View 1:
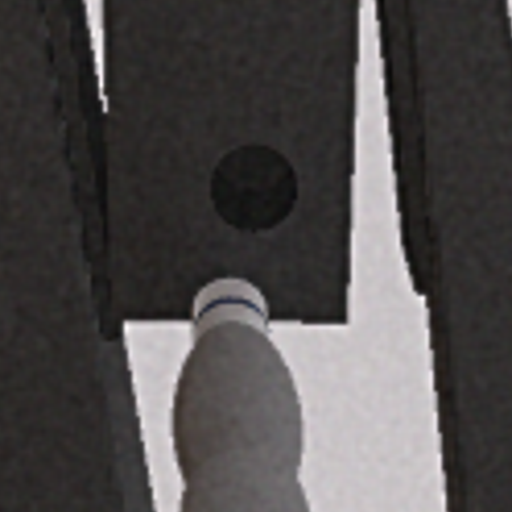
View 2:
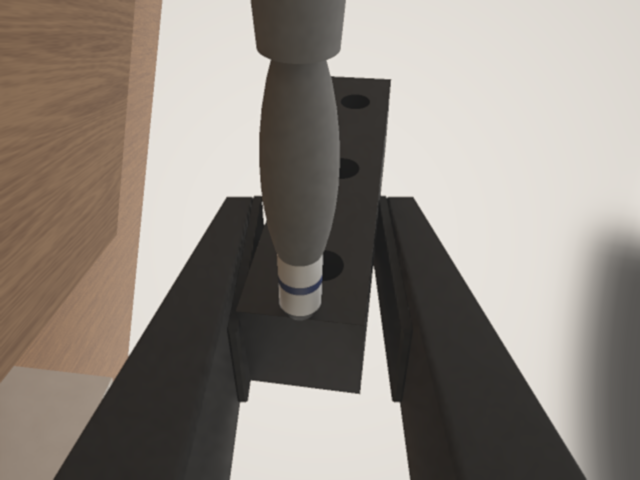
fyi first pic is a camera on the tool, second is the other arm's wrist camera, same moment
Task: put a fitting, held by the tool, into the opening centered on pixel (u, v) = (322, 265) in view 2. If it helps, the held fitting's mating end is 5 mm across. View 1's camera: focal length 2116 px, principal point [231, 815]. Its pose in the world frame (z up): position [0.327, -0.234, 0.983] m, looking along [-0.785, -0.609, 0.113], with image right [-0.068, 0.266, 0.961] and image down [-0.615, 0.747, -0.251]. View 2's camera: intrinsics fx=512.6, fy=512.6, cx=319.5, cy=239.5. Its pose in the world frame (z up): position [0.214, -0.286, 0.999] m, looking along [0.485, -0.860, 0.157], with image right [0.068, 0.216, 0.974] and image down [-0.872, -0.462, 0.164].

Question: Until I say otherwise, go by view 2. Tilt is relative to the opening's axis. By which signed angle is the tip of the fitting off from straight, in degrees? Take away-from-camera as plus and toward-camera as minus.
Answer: -2°
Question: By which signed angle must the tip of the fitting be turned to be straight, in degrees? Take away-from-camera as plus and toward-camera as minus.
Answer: +2°
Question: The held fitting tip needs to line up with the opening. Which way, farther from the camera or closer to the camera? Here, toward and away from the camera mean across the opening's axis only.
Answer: Farther
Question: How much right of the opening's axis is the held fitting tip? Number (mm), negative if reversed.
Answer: -3
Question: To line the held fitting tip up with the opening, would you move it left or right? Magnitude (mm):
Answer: 3 mm right
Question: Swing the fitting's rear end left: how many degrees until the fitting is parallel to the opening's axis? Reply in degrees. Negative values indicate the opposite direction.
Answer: 3
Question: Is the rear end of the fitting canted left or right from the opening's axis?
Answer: Right
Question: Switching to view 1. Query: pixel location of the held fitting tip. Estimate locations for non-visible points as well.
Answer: [228, 307]
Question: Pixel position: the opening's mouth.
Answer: [253, 188]
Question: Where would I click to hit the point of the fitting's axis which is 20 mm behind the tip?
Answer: [237, 423]
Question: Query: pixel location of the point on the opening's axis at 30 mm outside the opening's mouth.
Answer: [252, 381]
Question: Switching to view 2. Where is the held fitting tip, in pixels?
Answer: [300, 309]
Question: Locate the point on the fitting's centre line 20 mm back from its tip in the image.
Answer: [299, 171]
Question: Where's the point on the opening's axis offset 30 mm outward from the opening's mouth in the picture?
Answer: [316, 41]
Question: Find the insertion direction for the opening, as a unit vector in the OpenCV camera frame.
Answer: [0.02, 0.72, 0.69]
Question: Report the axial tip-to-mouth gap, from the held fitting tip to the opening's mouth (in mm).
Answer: 0
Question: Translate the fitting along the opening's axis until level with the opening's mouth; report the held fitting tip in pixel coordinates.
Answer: [300, 310]
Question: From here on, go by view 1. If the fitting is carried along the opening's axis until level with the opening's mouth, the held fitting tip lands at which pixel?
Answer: [229, 306]
